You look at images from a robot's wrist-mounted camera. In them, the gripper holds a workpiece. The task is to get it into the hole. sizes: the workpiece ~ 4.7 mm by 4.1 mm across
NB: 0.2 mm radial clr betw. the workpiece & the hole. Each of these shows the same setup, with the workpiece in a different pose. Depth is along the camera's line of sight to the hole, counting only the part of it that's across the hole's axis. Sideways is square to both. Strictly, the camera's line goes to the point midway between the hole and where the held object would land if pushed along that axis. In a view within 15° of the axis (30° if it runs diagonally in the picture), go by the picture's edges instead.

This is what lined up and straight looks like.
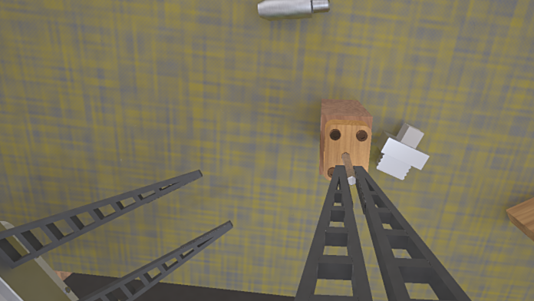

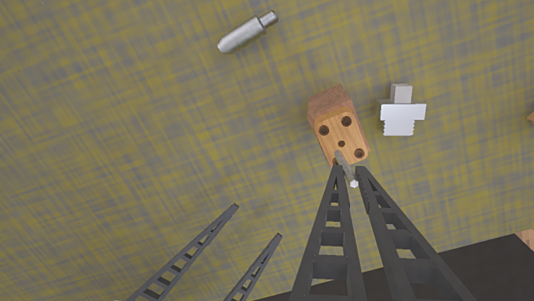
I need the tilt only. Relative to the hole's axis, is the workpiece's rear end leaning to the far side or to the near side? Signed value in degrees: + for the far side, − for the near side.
5

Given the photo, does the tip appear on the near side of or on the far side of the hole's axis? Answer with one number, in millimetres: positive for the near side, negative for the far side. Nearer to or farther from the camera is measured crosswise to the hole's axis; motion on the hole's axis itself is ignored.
1.7

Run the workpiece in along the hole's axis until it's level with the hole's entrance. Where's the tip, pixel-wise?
[335, 142]

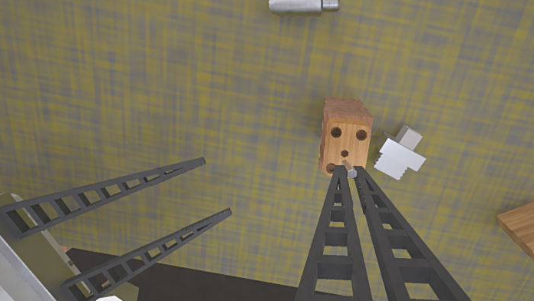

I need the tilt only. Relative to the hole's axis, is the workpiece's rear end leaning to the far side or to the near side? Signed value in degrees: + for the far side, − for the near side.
-13

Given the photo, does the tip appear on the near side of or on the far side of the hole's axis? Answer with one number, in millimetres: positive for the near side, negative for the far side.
-3.1

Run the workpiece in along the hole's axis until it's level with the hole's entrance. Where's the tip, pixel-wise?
[344, 158]

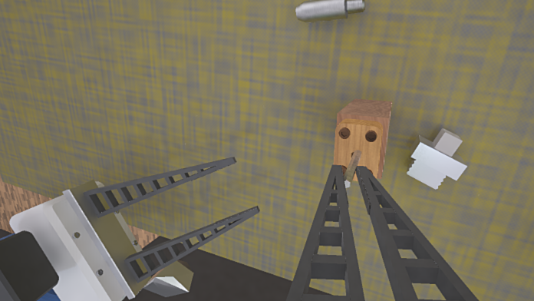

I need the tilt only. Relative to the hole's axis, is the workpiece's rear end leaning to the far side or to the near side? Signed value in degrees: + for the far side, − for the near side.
8

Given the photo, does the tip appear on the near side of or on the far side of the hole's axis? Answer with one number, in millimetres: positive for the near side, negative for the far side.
2.6

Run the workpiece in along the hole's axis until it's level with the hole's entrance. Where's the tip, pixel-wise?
[358, 152]

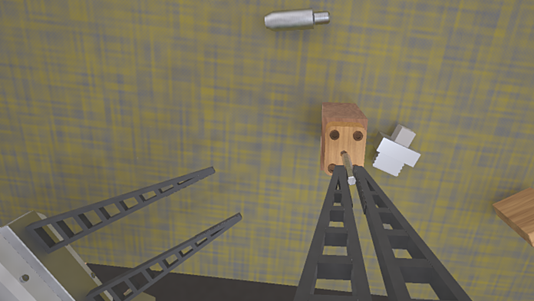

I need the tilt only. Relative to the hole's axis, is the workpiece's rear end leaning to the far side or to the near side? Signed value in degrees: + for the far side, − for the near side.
0

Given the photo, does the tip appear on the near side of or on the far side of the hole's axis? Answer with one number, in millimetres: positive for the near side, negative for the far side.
5.8

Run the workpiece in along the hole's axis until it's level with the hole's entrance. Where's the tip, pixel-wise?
[342, 145]

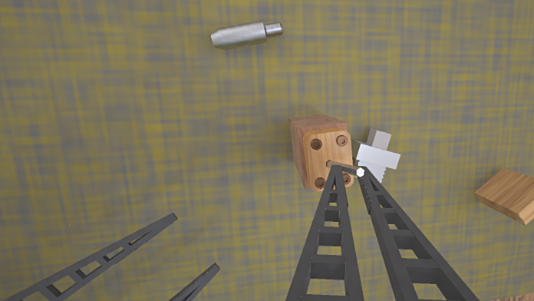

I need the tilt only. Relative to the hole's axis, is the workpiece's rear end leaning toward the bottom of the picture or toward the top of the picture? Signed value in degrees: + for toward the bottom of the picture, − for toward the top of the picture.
-7

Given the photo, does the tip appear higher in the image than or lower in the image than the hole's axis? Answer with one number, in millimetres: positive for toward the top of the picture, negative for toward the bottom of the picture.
0.0

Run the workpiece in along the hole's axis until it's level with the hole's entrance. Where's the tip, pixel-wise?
[329, 164]

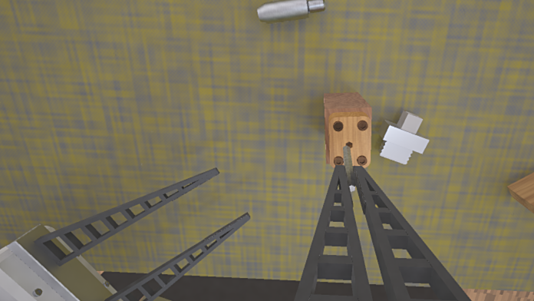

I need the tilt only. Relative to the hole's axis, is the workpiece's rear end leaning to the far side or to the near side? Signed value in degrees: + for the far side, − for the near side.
13

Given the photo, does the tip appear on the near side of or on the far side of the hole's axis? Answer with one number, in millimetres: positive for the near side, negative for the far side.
4.5

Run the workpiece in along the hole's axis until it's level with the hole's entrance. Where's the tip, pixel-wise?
[343, 139]

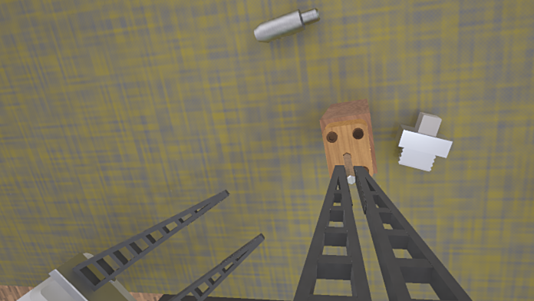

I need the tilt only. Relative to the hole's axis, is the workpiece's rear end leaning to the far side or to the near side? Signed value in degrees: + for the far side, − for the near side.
-1

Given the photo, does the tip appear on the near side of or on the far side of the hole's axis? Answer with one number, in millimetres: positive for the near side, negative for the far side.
0.0

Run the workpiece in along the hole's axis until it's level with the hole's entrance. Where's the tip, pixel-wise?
[347, 156]
